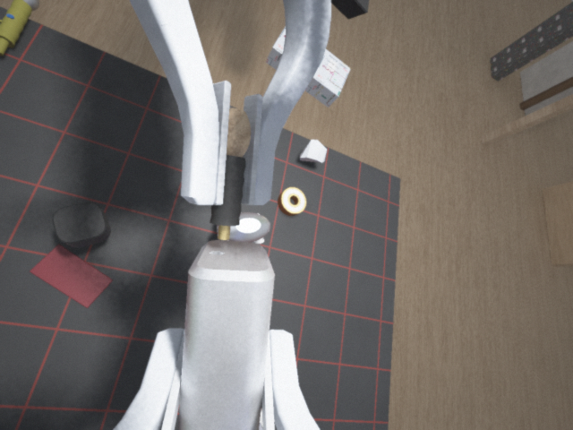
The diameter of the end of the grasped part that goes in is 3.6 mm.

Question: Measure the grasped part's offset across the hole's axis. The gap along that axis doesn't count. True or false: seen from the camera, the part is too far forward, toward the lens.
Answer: False

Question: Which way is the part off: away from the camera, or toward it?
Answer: away

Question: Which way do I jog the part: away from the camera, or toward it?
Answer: toward

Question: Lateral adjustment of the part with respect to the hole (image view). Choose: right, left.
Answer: Left

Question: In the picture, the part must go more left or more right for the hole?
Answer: More left

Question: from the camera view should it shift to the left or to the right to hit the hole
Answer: to the left
